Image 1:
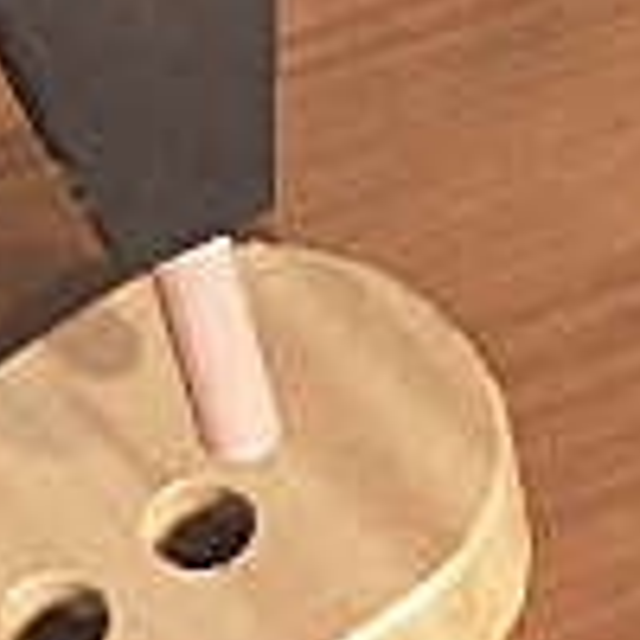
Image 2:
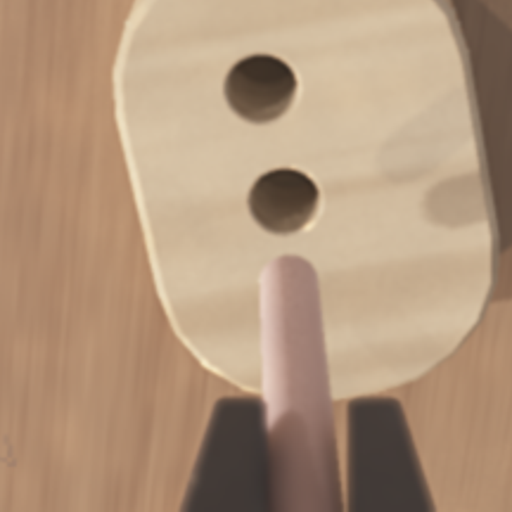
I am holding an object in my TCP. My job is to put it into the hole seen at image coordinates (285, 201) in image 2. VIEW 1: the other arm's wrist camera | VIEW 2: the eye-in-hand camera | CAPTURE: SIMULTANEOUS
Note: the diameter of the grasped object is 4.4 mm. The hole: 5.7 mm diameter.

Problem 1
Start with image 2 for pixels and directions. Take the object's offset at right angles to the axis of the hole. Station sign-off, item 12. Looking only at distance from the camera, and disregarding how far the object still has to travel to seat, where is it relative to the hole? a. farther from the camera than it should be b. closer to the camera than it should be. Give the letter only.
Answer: a
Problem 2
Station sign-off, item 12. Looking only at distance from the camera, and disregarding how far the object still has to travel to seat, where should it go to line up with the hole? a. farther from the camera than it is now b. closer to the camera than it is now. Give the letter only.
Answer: b
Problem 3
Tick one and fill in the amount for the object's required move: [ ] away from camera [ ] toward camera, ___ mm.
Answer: Toward camera, 3.5 mm
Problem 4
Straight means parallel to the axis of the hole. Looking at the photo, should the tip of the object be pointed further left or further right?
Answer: It should be pointed further right.
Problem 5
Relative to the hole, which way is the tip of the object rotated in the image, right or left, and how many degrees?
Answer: Left, 3 degrees
